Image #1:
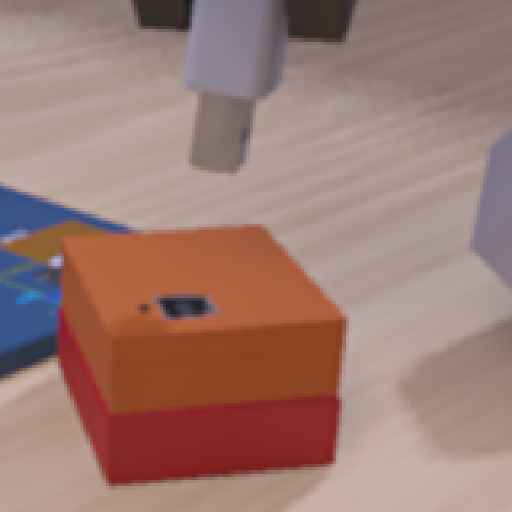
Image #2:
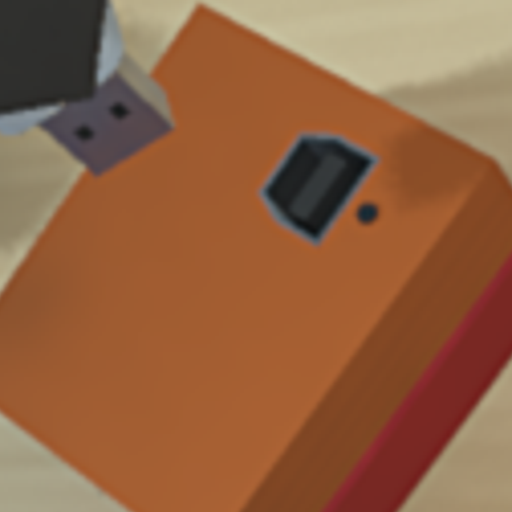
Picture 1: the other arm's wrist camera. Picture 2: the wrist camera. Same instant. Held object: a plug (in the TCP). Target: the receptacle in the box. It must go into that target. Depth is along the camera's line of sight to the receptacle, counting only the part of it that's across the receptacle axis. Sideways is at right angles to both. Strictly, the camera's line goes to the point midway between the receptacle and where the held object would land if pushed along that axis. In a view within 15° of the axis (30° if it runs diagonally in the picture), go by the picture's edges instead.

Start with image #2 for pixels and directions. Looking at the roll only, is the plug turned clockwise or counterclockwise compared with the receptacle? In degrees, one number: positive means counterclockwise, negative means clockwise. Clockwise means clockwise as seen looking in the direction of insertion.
-33
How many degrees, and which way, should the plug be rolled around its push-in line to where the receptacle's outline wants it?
33° counterclockwise.
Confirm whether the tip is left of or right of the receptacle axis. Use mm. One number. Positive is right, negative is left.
-8.1
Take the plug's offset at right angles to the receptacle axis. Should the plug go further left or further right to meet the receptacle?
right
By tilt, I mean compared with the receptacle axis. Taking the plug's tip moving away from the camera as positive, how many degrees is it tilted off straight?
-6°
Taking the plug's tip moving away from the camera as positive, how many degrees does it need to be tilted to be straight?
6°
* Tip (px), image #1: (217, 165)
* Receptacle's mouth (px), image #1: (186, 306)
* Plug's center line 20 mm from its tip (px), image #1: (240, 34)
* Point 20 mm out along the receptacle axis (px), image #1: (192, 183)
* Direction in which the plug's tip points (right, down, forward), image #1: [-0.09, 0.87, 0.49]
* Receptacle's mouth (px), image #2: (313, 182)
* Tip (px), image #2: (128, 122)
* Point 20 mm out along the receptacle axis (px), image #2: (226, 82)
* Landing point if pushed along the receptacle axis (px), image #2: (224, 218)
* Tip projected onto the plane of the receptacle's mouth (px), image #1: (210, 286)
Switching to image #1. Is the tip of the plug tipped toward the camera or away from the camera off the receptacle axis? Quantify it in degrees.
Toward, 1°
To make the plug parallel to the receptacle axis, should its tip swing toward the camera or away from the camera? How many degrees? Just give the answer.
Away, 1°
